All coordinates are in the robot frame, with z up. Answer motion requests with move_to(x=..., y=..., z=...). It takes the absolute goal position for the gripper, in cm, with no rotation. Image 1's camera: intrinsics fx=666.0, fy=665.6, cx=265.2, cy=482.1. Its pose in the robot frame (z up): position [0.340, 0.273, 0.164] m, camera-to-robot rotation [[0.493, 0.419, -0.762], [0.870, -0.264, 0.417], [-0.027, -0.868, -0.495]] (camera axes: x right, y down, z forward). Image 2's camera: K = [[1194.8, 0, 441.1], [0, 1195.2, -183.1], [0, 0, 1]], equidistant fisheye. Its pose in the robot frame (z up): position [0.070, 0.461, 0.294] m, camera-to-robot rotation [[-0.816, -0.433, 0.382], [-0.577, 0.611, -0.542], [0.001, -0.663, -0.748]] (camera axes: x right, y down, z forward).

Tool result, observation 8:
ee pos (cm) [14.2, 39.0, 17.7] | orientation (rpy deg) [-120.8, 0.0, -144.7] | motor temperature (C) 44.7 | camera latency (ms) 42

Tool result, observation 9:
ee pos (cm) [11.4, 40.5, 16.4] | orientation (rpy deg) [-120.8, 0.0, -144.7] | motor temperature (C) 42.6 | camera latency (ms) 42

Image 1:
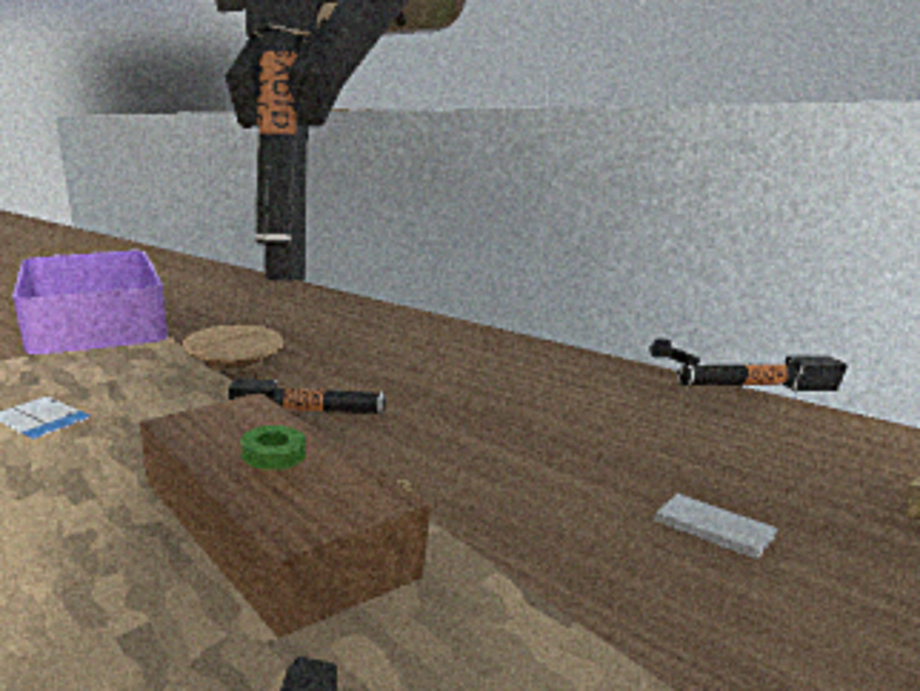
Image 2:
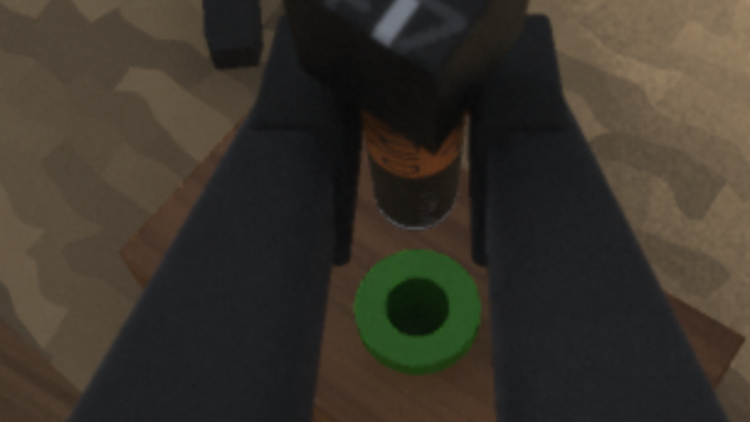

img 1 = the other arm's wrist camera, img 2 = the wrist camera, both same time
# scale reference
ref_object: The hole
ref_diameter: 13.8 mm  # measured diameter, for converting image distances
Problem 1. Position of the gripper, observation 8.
[14.2, 39.0, 17.7]
